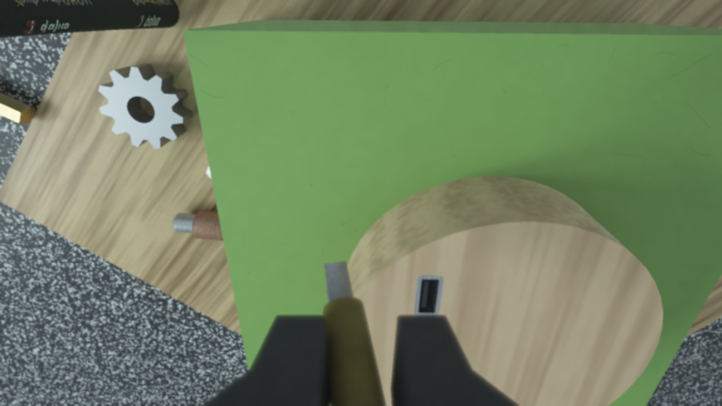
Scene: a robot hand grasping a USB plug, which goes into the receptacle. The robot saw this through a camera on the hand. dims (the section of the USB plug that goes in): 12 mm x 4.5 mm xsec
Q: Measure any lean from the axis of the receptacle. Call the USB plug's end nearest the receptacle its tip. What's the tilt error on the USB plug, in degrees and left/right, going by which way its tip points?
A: 9° left
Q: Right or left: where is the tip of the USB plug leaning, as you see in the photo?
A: left
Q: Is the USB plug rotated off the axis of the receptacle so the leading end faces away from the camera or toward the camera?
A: toward
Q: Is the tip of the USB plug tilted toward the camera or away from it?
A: toward
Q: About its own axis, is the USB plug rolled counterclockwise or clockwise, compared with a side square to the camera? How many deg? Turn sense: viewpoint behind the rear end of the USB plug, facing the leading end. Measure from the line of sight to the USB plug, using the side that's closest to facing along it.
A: clockwise, 5°
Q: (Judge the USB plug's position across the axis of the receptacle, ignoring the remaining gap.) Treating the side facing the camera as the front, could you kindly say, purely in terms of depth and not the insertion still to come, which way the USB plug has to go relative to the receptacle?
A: Toward the back
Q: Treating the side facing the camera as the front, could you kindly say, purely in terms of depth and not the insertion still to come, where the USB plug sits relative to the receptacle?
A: In front of it
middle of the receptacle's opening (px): [428, 296]
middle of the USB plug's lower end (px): [335, 282]
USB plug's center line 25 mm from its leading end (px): [354, 399]
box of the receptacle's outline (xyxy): [418, 279, 439, 312]
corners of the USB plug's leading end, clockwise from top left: [323, 262], [346, 260], [346, 300], [326, 302]
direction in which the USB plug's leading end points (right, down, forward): [-0.17, -0.56, 0.81]
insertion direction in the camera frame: [0.00, -0.46, 0.89]
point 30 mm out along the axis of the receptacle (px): [450, 393]
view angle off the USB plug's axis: 46°
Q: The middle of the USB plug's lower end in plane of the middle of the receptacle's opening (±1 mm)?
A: no
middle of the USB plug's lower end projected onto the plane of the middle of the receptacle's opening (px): [340, 232]
